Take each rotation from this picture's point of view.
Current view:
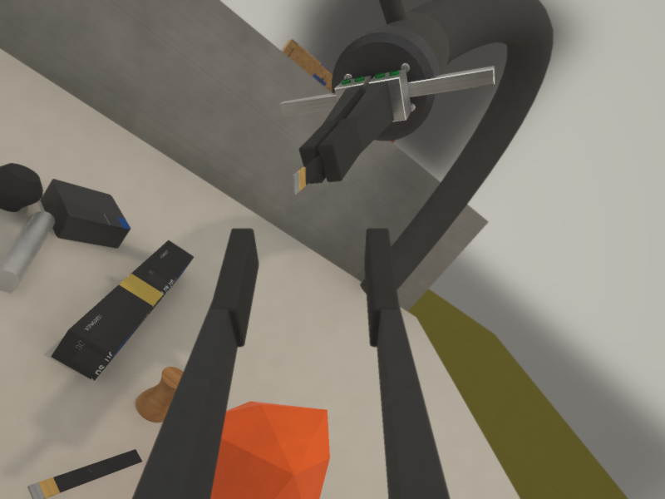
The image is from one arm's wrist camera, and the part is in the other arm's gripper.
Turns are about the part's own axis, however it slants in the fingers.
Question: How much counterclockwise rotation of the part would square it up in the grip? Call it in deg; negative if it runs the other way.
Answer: 13
